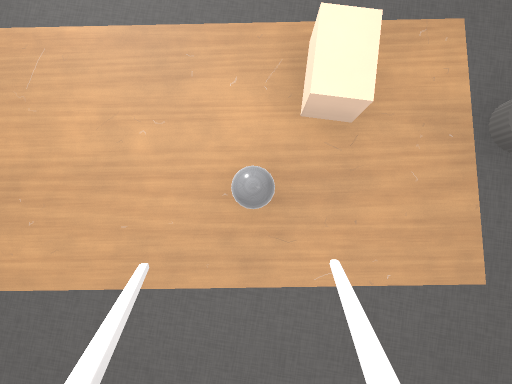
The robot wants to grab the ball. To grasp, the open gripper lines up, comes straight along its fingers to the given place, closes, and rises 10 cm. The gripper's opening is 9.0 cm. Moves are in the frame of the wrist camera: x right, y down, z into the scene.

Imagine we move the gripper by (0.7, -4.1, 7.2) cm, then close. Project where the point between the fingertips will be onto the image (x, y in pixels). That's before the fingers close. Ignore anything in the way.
(254, 184)

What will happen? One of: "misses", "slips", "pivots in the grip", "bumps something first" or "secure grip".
secure grip
